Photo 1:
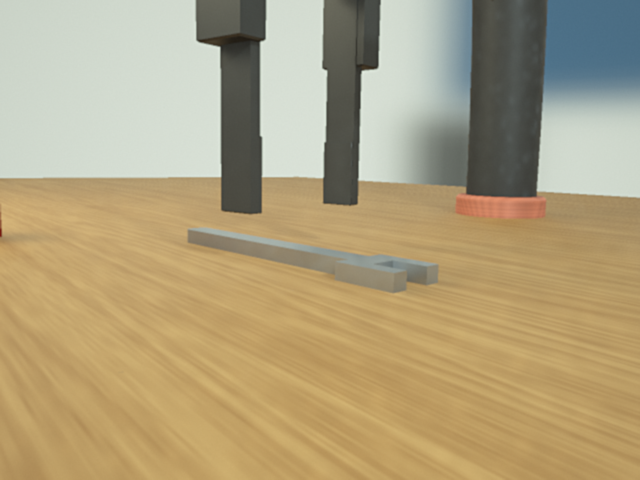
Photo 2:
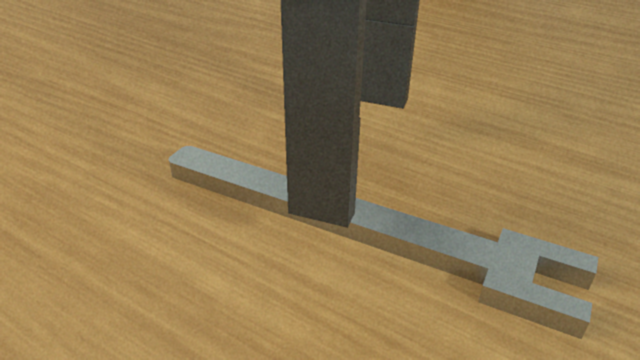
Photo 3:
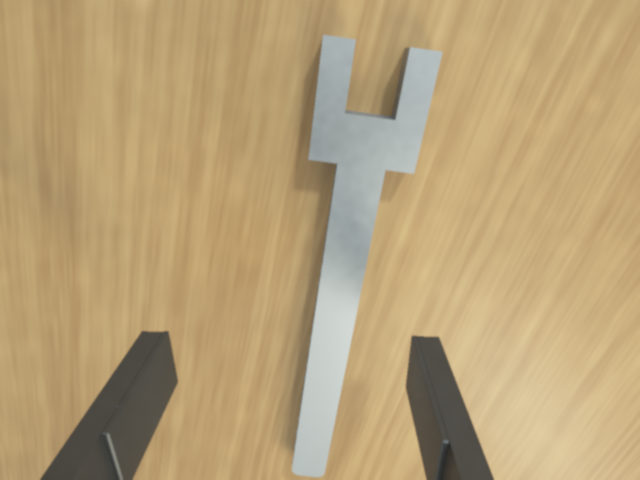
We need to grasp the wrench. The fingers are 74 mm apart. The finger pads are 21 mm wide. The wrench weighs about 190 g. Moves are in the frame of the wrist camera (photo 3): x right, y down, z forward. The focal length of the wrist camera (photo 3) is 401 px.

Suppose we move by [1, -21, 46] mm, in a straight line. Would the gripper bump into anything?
Yes

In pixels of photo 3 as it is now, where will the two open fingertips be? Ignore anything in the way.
[215, 277] and [387, 280]

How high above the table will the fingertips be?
-24 mm

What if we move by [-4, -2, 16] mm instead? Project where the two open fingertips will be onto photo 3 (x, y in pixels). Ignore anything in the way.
[179, 338] and [387, 342]

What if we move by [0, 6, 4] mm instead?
[178, 372] and [405, 376]

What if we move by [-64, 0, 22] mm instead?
[23, 339] and [221, 343]
